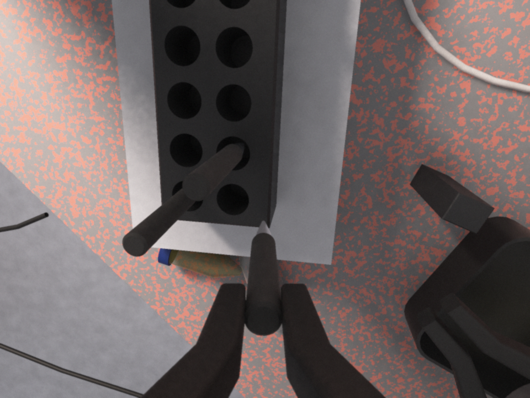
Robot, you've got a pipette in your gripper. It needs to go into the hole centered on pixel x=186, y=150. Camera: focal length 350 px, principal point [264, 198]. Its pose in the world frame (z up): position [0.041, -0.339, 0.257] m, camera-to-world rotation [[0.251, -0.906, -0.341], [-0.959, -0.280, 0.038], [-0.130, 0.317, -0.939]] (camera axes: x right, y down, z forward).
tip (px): [263, 222]
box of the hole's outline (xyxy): [169, 133, 202, 167]
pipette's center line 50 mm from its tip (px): [263, 259]
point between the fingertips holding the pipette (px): [263, 300]
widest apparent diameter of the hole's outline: 35 px
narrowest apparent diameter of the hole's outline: 31 px
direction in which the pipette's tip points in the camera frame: [0.00, -0.21, 0.98]
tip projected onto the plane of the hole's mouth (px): [264, 218]
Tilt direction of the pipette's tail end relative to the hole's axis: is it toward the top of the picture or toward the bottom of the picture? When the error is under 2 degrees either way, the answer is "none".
up
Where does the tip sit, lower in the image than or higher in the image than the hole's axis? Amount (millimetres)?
lower, 34.9 mm
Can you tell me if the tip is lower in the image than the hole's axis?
yes
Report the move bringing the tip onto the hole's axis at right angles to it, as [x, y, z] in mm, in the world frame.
[23.6, 47.8, 0.0]
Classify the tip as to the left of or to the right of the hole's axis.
right
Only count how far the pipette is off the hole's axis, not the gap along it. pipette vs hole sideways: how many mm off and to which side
40.3 mm, right
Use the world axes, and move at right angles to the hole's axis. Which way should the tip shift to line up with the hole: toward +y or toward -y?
+y
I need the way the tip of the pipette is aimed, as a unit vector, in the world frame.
[-0.14, 0.10, -0.98]
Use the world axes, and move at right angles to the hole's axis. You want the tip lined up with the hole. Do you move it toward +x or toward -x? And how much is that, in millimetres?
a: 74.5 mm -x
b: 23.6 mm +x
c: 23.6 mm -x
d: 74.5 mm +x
b
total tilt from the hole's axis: 10 degrees
